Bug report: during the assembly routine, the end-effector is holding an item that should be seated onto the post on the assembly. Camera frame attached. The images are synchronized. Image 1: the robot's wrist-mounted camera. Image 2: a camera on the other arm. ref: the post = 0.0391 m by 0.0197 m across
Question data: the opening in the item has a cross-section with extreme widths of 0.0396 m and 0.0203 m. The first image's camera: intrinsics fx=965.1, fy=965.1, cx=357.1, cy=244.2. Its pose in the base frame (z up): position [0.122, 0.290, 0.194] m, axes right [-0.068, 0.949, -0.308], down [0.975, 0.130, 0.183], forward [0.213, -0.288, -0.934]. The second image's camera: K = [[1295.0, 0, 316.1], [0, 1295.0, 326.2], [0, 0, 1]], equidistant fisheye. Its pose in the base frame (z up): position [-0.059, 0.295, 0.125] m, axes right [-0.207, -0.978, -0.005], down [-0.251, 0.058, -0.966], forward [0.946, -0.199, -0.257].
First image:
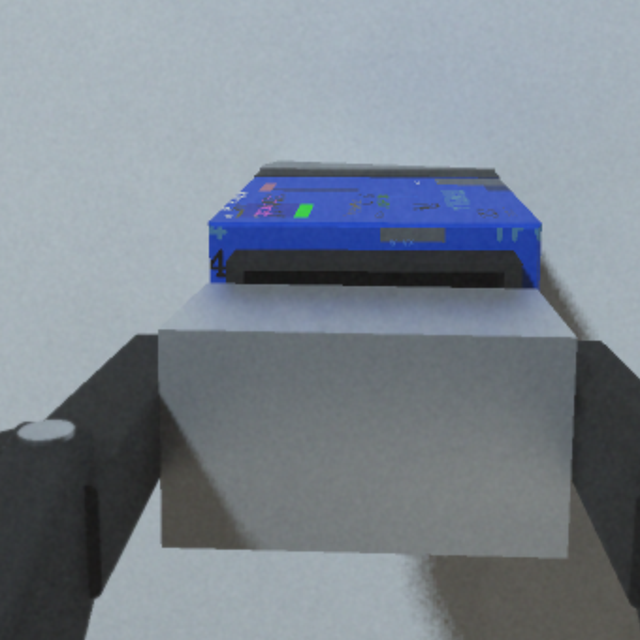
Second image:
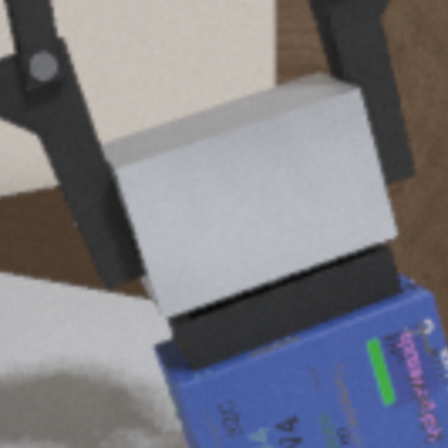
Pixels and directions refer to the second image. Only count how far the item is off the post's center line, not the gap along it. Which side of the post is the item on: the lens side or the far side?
the far side
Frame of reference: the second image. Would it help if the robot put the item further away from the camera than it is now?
No
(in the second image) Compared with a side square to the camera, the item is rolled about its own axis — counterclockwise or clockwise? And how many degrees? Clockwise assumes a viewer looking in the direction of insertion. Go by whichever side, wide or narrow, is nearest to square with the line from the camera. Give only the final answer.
9.5 deg counterclockwise
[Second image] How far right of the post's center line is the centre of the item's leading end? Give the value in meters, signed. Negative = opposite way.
0.000
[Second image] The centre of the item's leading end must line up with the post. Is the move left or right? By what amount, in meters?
0.000 m
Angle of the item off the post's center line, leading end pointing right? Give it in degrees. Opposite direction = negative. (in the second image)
-1.0
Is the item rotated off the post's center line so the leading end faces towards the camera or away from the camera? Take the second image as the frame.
Away
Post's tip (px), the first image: (373, 335)
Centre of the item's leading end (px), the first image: (369, 374)
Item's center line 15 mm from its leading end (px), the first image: (367, 408)
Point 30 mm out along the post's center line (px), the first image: (370, 417)
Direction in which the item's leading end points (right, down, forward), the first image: [0.03, -0.14, 0.99]
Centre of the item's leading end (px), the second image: (265, 260)
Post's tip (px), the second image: (272, 275)
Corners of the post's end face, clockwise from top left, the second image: (160, 300), (356, 228), (391, 248), (179, 327)
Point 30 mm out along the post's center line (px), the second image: (222, 114)
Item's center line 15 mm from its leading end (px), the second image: (242, 183)
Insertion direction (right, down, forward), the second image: [0.28, 0.90, 0.32]
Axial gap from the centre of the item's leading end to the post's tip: 0.002 m
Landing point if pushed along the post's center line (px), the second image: (268, 268)
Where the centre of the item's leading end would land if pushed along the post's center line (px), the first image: (370, 370)
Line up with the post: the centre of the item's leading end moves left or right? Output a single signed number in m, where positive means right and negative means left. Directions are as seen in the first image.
0.000
